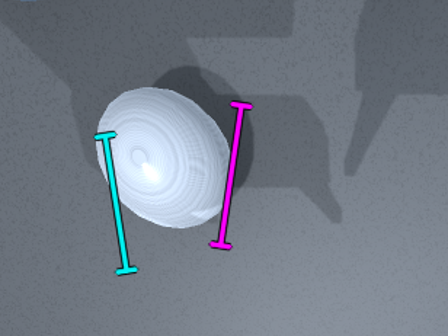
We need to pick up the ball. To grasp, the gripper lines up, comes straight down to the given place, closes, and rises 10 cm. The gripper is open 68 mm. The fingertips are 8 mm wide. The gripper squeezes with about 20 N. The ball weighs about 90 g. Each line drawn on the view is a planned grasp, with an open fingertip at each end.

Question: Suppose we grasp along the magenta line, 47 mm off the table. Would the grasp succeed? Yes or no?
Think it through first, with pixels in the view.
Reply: Open fingertips: (220, 245) and (241, 105)
Way in: clear.
Between the pads: nothing. They close 3 mm to the side of it.
Answer: No
